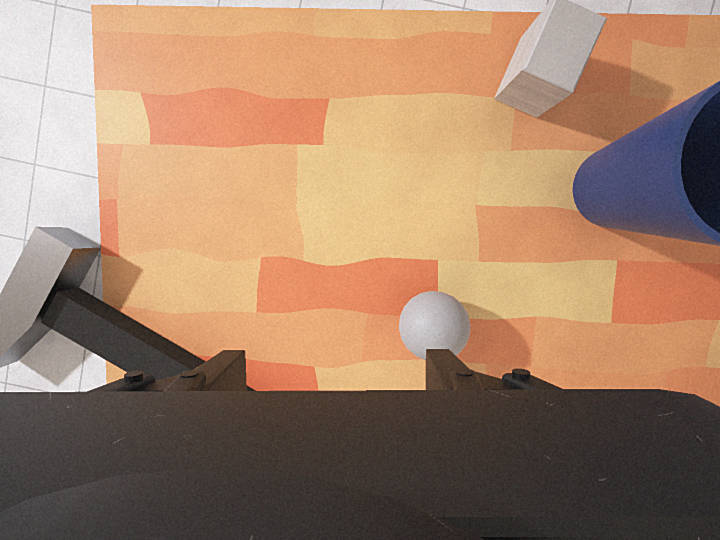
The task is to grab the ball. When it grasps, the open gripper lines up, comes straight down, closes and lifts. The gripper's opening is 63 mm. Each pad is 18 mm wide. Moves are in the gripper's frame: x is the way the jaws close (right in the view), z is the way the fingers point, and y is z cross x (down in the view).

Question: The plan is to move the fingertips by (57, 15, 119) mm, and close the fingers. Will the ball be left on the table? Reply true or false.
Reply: false
